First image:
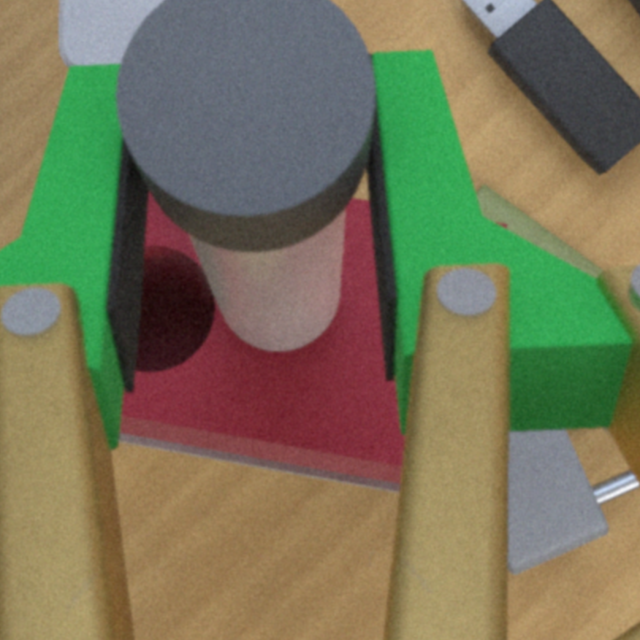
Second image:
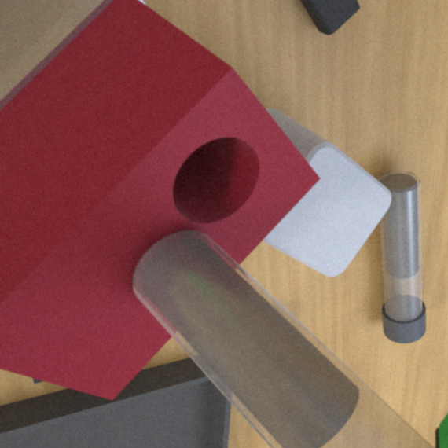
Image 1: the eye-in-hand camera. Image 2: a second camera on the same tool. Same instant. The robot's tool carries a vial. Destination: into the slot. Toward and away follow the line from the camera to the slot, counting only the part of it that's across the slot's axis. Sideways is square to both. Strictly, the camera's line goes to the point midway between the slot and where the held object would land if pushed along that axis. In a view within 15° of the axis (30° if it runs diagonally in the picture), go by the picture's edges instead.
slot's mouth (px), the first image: (151, 308)
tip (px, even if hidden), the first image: (278, 291)
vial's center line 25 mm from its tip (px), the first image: (272, 253)
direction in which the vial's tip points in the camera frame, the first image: [0.01, 0.30, 0.95]
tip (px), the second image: (174, 266)
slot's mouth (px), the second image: (218, 181)
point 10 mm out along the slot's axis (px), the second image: (246, 206)
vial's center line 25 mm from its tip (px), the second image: (245, 339)
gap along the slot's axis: 1.9 mm
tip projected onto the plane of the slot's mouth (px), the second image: (169, 261)
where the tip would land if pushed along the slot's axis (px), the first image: (279, 293)

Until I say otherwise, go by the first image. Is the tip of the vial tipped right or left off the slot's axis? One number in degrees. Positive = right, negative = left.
1

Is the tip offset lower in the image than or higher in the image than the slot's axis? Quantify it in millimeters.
2.3 mm higher

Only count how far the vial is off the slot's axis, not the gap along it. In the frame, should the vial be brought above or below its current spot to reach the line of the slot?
Below
